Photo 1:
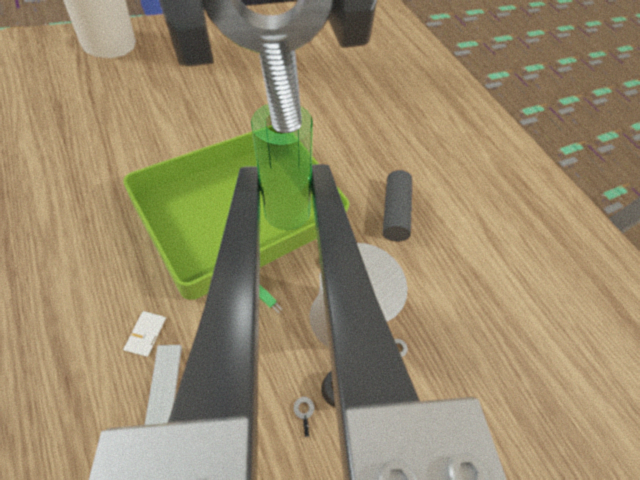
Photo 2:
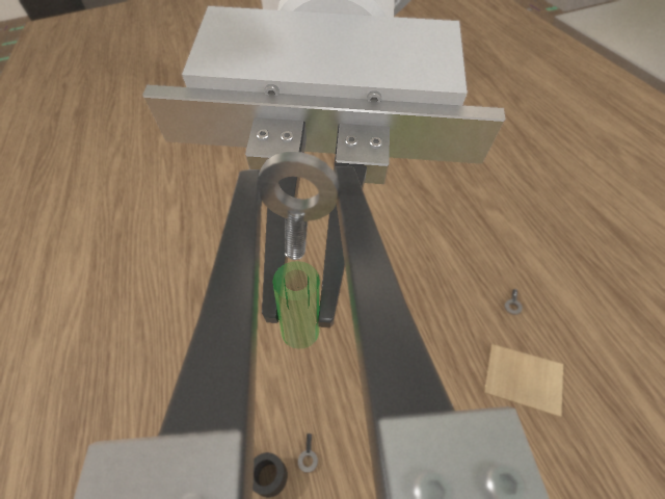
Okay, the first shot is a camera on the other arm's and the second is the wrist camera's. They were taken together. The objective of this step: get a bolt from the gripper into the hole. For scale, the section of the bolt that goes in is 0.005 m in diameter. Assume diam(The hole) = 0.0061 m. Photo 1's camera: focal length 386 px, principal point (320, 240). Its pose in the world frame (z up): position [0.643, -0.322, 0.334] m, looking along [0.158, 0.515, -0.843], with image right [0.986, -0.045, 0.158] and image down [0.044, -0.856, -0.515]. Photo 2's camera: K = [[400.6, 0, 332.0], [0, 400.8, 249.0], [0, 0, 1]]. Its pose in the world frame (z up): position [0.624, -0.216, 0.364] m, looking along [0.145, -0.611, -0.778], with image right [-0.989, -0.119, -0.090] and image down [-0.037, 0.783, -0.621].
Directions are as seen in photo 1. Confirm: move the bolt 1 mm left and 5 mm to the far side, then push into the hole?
No. Tilt the bolt's tail end 4° right, pivoting on its tip. Then make that move, and guide it straight in.
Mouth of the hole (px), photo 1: (282, 121)
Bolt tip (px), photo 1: (287, 123)
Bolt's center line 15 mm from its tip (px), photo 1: (274, 35)
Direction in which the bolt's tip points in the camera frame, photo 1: [0.04, 0.51, 0.86]
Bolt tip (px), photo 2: (294, 252)
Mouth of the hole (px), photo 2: (296, 280)
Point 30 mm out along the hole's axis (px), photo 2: (289, 189)
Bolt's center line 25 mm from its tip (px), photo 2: (299, 173)
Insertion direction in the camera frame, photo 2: [-0.03, 0.61, 0.79]
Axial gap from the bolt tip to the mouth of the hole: 4 mm
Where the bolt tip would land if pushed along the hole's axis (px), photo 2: (295, 262)
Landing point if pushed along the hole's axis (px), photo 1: (288, 142)
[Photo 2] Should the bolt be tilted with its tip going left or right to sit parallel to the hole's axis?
Right
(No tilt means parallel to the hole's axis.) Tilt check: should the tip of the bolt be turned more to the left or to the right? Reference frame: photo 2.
right
